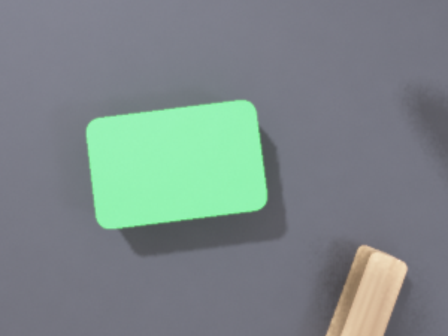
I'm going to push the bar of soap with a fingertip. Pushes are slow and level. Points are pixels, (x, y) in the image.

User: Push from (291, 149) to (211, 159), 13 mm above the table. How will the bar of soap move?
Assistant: It slides along with almost no turn.

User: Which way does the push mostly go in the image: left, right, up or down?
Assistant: left
